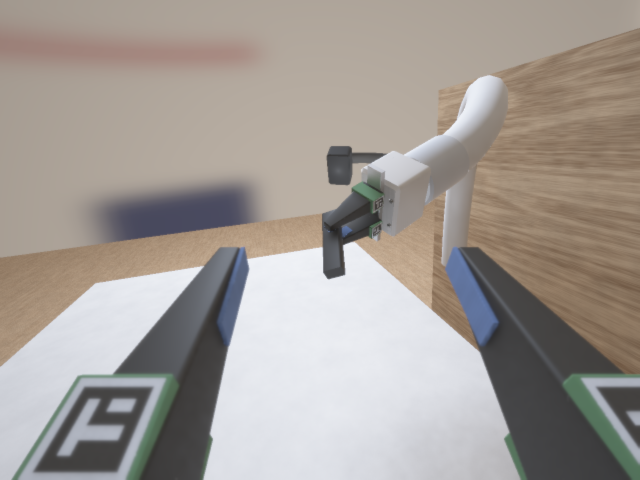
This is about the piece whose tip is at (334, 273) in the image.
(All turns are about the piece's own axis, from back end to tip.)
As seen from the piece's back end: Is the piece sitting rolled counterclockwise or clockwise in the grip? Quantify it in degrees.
Clockwise, 18.0°
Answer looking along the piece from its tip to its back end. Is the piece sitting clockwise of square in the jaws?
No
